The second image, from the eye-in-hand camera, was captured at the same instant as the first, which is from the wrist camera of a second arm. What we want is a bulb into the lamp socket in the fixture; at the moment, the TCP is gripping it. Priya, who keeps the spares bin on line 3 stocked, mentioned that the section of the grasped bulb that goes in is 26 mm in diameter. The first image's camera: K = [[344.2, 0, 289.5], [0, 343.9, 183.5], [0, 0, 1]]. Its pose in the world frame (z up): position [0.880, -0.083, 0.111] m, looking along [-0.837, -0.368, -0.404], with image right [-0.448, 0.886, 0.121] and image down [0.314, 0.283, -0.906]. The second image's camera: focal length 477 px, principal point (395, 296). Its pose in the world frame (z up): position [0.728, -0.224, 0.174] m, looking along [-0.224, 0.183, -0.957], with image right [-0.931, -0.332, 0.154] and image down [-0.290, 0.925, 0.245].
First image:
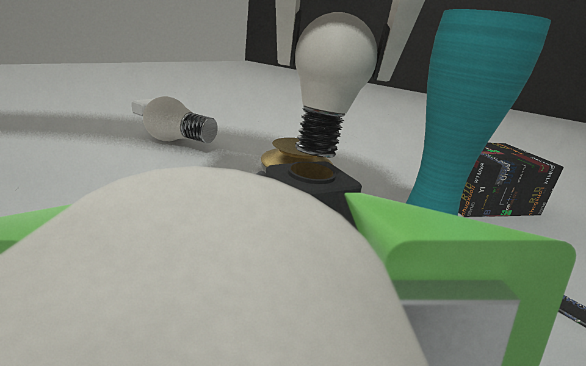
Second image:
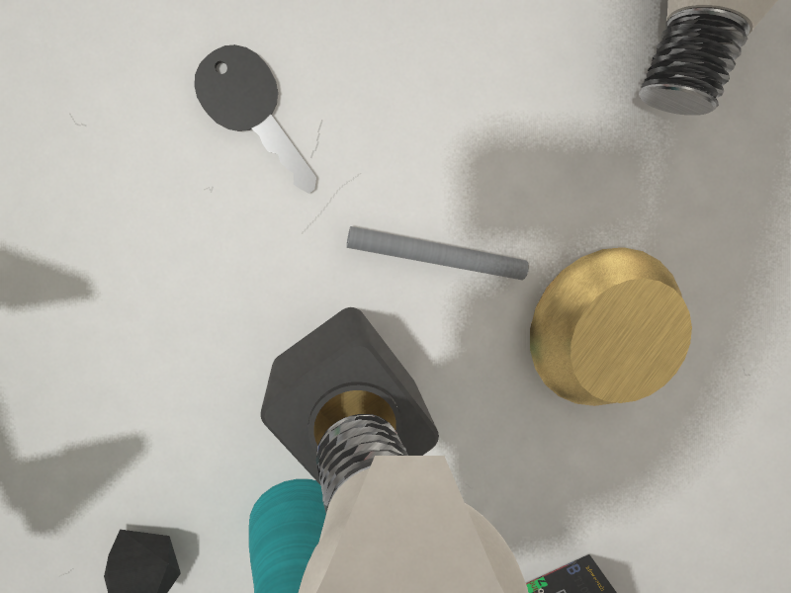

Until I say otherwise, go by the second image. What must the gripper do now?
Tilt the bulb's rear end 6° left and 4° towards the camera, pivoting on its leading end. Then slide it straight in.

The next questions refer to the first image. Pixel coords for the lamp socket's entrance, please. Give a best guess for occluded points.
(312, 170)

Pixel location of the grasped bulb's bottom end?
(315, 151)

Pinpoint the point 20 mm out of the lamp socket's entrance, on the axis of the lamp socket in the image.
(316, 139)

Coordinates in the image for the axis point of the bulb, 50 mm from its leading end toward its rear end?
(333, 65)

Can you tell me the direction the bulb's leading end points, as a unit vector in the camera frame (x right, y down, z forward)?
[-0.18, 0.94, 0.30]

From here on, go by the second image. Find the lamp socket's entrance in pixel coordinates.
(355, 428)

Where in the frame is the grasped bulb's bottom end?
(357, 449)

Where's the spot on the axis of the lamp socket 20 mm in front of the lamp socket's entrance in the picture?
(360, 464)

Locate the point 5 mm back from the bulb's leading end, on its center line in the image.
(361, 459)

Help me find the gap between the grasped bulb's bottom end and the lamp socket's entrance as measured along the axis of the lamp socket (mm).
12.3 mm

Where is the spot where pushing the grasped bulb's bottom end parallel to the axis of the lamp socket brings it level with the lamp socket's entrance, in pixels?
(354, 428)

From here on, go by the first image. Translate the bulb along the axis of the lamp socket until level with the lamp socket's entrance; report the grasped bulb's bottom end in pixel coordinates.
(312, 170)
